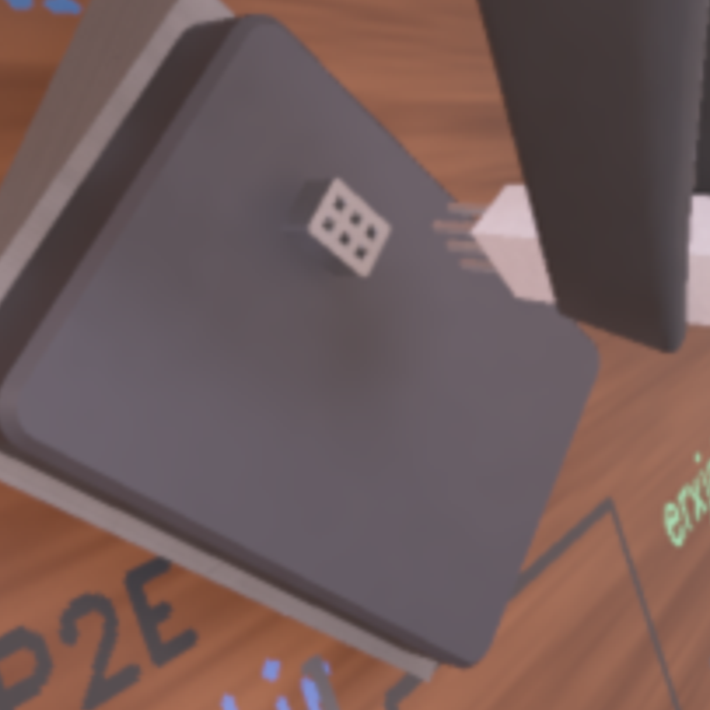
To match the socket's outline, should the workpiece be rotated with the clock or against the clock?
against

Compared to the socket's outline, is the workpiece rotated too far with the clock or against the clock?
with

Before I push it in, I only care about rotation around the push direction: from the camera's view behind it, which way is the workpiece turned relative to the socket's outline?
Clockwise

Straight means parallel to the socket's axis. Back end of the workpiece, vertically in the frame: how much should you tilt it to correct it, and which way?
3.7°, up

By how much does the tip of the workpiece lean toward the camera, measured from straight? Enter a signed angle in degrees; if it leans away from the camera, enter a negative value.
-3.2°

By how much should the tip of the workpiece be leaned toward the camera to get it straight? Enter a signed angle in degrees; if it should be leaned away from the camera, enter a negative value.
3.2°

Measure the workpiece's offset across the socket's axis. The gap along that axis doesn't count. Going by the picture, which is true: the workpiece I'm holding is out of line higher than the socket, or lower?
lower

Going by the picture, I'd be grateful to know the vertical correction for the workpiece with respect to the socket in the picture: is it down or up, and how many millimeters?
Up, 0.6 mm
